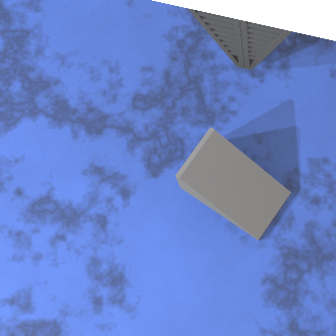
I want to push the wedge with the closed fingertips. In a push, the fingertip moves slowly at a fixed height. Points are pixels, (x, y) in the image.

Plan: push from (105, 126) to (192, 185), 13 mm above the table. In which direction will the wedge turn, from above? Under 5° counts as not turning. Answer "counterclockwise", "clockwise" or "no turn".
counterclockwise
